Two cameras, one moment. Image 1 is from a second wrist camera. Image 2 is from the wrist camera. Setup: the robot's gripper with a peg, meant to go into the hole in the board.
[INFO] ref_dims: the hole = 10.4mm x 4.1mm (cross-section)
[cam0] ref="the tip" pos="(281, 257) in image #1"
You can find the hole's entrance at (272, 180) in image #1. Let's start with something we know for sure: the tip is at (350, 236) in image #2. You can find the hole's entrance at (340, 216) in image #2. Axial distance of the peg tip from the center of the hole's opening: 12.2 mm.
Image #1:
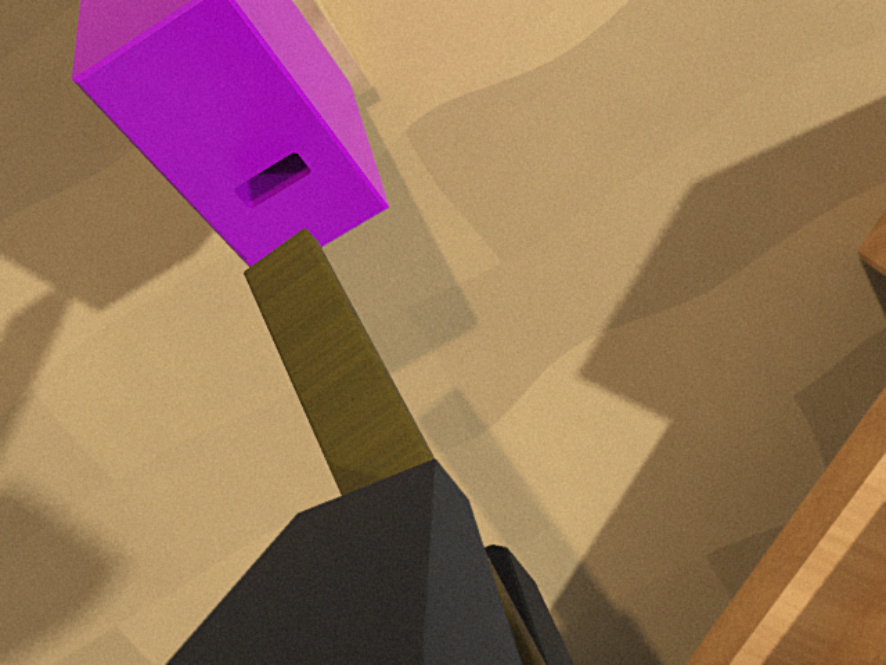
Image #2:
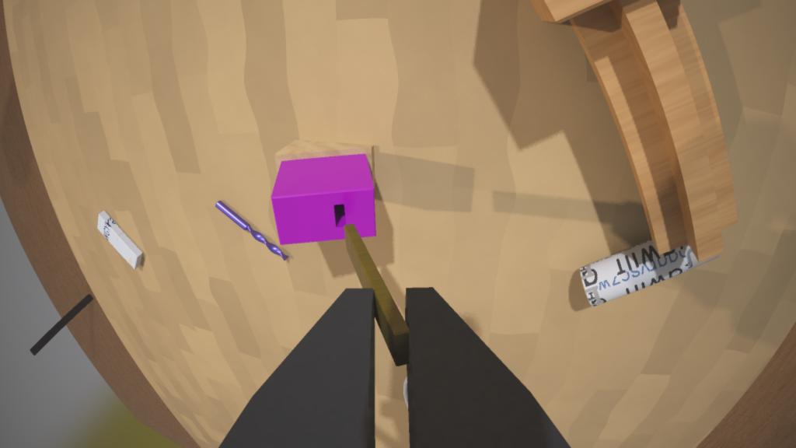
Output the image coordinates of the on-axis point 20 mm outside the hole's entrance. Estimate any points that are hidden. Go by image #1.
(287, 270)
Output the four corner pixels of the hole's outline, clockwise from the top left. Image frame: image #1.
(232, 189), (295, 150), (312, 172), (250, 209)
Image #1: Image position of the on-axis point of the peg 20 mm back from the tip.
(331, 359)
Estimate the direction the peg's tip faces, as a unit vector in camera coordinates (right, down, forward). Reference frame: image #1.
[-0.40, -0.65, 0.64]
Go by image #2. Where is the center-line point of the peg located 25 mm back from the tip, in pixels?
(364, 268)
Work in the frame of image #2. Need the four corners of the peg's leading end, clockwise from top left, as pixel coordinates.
(343, 224), (354, 223), (356, 248), (346, 249)
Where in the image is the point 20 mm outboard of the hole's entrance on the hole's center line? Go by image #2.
(341, 244)
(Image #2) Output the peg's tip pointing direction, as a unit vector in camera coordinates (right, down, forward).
[-0.29, -0.36, 0.89]
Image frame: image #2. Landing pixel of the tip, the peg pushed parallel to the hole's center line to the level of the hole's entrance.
(348, 220)
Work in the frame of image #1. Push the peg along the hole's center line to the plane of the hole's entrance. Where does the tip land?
(272, 204)
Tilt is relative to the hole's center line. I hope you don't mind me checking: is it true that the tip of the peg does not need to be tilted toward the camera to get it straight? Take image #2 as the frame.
No
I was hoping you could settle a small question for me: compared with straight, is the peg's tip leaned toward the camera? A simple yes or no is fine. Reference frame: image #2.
No
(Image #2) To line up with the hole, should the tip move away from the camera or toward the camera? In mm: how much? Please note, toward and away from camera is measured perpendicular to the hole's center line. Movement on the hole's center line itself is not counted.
Toward, 2.2 mm
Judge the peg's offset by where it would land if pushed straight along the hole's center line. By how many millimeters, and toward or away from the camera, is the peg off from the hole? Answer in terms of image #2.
2.2 mm away from the camera.
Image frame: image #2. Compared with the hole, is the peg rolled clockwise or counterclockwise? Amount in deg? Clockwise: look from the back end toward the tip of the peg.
0°
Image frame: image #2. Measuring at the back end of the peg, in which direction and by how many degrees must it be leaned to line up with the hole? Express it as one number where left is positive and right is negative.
+8°
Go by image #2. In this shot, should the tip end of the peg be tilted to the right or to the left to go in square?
It should be tilted to the right.
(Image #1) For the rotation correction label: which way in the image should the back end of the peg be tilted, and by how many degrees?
Left, 11°
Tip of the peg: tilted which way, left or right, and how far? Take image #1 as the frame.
11° to the left
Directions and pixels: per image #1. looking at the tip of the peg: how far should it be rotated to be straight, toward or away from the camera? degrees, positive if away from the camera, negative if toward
+3°
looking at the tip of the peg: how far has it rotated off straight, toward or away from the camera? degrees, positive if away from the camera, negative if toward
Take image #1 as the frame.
-3°
